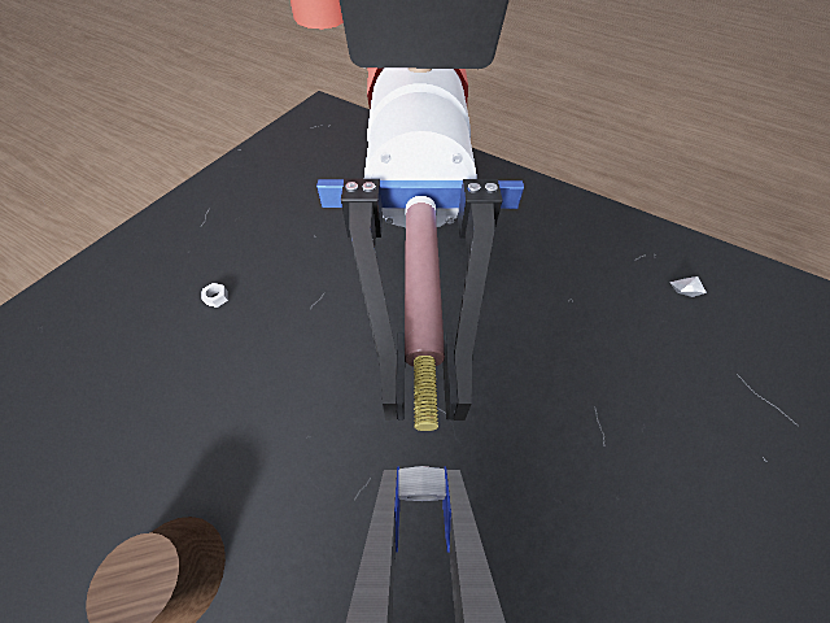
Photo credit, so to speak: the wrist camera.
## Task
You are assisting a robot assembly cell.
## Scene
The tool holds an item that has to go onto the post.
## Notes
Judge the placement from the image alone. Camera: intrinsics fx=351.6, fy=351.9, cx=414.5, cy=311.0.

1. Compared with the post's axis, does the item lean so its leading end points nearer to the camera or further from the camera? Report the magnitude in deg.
0 degrees
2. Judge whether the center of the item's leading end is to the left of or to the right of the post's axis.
Left
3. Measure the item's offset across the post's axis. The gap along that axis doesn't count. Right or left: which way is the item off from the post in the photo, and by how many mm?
Left, 2 mm
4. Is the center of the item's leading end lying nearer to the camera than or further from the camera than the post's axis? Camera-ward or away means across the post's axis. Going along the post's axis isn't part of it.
Nearer
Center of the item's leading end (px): (421, 471)
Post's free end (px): (426, 427)
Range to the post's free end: 12.0 cm
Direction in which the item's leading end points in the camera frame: [0.00, -0.82, 0.58]
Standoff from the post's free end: 14 mm
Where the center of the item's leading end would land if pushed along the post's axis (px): (420, 422)
